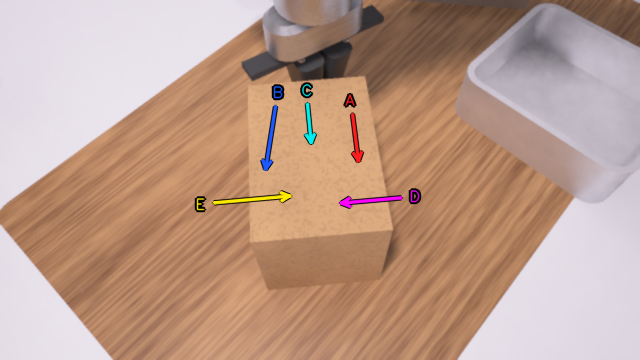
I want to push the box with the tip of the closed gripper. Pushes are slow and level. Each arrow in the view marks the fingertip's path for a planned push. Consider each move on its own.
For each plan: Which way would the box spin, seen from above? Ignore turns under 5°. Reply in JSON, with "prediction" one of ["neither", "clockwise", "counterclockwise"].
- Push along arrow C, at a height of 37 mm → {"prediction": "neither"}
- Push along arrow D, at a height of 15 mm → {"prediction": "neither"}
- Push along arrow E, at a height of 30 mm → {"prediction": "neither"}
